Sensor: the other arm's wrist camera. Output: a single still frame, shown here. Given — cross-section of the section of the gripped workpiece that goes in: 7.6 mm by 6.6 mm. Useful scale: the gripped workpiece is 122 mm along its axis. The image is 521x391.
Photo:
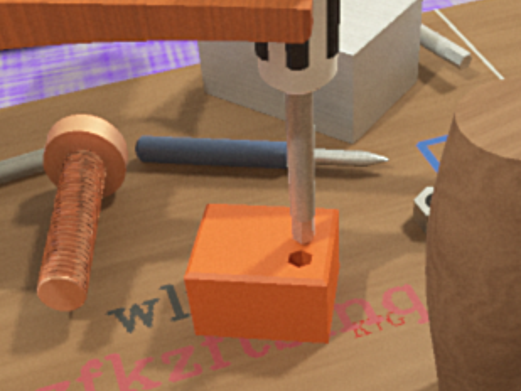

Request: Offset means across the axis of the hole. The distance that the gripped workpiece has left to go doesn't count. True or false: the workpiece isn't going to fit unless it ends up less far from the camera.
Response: True
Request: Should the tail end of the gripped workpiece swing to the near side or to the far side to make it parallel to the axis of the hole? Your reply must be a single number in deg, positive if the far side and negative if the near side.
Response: 7
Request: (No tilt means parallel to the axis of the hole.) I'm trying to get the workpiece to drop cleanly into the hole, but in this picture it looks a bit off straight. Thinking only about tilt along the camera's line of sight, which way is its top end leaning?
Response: Toward the camera
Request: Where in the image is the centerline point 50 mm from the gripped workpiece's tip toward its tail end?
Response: (299, 104)
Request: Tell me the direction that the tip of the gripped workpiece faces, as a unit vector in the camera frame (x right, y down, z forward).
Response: [0.03, 0.53, 0.85]
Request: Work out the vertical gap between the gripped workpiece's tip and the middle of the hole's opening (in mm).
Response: 1.6 mm
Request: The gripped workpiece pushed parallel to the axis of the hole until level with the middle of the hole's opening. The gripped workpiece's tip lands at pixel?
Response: (303, 239)
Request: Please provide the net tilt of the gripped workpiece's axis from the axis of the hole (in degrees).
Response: 7°
